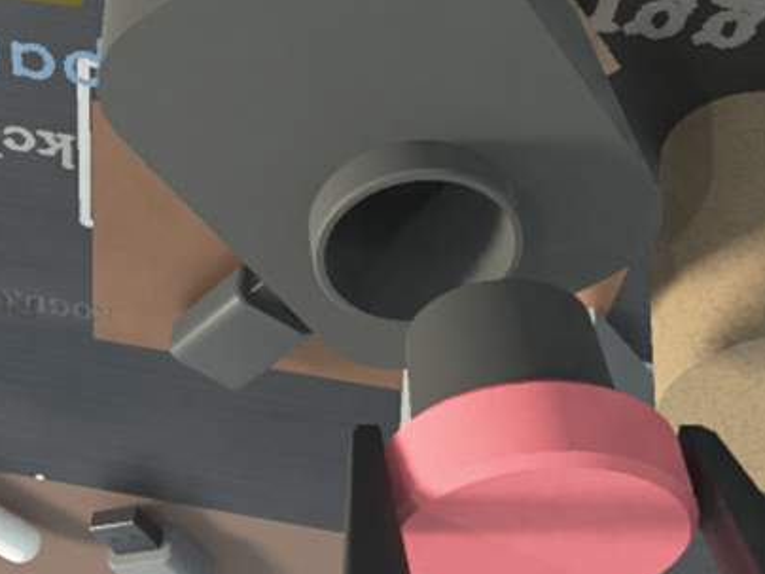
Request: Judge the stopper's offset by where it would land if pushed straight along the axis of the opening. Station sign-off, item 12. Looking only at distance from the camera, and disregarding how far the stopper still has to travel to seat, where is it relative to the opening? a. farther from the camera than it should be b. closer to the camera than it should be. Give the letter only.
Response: a

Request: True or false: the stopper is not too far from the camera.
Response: False

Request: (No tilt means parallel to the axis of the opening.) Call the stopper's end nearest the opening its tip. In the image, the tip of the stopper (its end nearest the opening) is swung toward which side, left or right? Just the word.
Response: right

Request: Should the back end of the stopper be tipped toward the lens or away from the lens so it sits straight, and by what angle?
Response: Toward the lens, 6.8°

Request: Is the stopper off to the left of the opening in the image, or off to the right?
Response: It's off to the right.

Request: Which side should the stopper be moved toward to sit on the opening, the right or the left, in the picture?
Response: left
